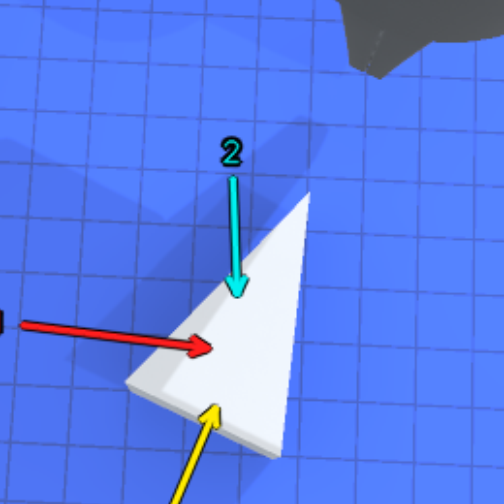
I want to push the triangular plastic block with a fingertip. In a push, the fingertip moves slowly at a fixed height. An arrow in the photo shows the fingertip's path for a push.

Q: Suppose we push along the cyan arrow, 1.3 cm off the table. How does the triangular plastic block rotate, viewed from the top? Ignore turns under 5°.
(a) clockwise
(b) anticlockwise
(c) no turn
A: a
